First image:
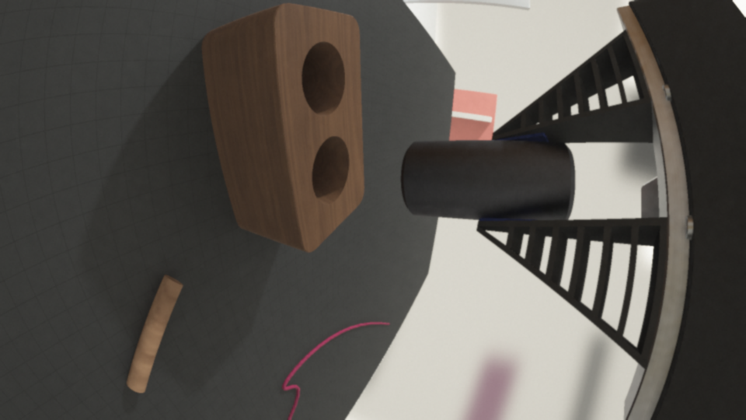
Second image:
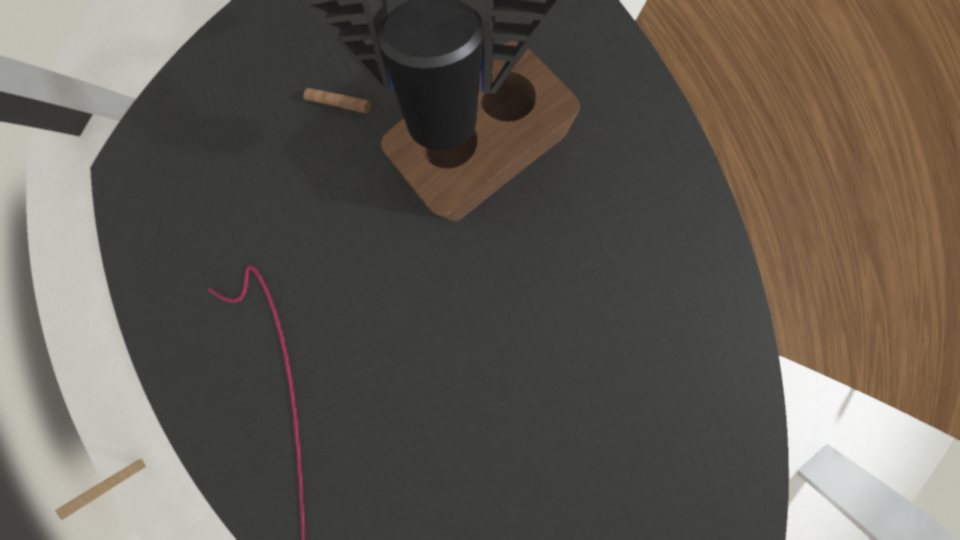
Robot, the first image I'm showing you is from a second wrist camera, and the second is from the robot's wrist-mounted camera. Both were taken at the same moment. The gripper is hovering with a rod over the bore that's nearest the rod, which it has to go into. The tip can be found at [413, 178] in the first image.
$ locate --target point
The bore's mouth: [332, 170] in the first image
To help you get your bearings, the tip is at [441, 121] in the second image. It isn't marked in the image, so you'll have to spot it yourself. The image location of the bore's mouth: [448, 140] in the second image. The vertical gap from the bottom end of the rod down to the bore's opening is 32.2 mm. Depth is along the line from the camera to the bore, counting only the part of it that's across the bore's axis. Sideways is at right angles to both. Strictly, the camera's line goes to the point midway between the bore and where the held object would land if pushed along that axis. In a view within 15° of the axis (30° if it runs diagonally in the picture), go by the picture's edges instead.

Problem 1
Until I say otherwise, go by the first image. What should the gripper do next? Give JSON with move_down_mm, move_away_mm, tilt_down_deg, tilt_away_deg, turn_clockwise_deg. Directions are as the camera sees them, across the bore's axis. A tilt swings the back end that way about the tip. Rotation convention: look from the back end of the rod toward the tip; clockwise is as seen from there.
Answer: {"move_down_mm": 2.0, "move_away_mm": -2.4, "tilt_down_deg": 8, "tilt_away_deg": 6, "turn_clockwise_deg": 0}

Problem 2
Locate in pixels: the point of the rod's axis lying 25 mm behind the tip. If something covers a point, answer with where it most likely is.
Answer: [482, 180]

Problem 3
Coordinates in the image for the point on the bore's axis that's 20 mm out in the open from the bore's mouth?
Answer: [378, 177]

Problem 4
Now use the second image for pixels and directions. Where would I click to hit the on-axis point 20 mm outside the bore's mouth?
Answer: [441, 127]

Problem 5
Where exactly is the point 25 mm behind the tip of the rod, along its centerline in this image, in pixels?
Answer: [437, 85]

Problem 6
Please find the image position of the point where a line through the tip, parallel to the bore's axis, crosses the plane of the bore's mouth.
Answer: [453, 144]

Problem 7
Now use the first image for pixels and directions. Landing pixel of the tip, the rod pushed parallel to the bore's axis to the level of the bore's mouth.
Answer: [336, 165]
